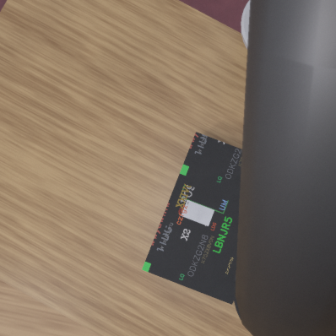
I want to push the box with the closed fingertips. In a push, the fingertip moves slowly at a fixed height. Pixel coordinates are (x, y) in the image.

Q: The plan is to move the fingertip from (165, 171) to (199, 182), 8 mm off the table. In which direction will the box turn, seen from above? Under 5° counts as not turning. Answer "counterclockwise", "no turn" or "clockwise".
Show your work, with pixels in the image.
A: In the image, it goes mostly right.
The center of mass is at (214, 217).
The push's line passes above the center of mass.
Pushing right, above the center of mass, turns it clockwise.
Answer: clockwise
